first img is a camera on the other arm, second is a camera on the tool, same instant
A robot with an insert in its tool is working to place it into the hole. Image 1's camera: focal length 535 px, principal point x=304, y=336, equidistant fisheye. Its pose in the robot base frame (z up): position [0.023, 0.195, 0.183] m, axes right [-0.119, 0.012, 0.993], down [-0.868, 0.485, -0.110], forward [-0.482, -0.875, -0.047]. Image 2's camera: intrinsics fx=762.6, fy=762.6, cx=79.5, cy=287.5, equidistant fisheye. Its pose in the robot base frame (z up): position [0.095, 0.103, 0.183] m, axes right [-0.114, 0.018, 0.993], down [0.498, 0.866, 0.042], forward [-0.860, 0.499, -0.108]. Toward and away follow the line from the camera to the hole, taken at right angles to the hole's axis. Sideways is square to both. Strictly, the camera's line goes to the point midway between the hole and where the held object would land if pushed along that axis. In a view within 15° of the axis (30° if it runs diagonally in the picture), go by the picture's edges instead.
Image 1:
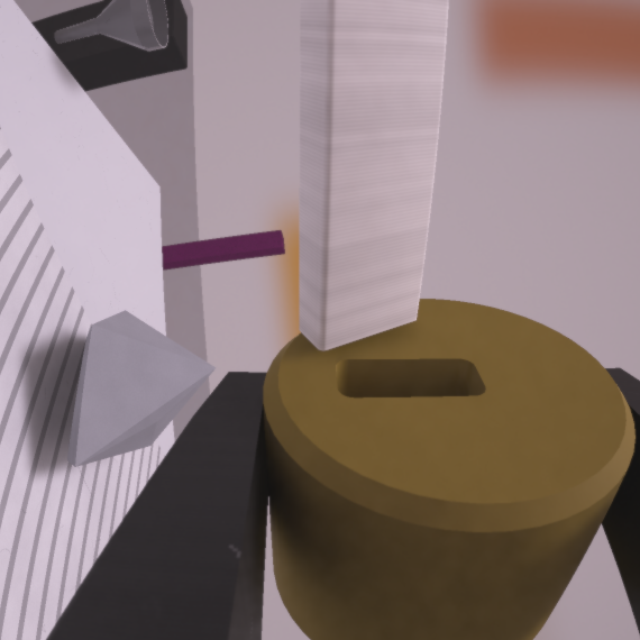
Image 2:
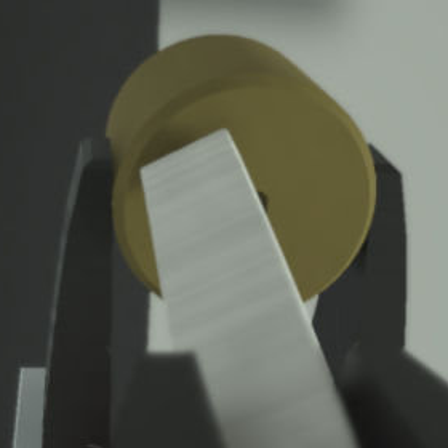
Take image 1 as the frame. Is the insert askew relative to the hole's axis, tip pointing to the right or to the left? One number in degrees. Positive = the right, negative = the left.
-1

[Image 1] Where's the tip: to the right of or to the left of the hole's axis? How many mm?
6.1 mm left

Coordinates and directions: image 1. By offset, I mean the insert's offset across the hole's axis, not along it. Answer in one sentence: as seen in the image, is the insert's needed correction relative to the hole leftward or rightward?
Its needed correction is rightward.

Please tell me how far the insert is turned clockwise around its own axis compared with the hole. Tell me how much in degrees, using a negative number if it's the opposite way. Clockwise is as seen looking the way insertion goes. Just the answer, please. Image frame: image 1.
-29

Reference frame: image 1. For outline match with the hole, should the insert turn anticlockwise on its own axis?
No

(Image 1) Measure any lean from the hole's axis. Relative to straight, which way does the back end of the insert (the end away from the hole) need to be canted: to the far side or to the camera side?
Far side

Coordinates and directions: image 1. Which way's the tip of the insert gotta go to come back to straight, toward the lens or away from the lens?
Toward

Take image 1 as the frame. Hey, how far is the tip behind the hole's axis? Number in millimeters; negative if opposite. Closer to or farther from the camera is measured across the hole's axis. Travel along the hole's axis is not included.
7.6

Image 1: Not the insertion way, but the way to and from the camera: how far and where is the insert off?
7.6 mm too far from the camera
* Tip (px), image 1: x=359, y=323
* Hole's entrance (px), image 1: x=410, y=377
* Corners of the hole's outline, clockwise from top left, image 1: x=334, y=359, x=471, y=358, x=489, y=395, x=338, y=397
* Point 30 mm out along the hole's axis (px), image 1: x=435, y=74
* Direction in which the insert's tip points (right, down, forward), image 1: [-0.01, 0.82, 0.57]
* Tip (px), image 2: x=190, y=163
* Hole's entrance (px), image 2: x=216, y=213
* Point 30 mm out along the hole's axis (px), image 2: x=258, y=322
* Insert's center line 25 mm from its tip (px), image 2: x=219, y=261
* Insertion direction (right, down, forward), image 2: [-0.01, -0.50, 0.87]
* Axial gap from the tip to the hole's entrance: 1.8 mm
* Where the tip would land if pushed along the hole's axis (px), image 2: x=188, y=158
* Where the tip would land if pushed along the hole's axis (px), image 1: x=358, y=337

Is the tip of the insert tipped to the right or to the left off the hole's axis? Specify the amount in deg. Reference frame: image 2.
2° right
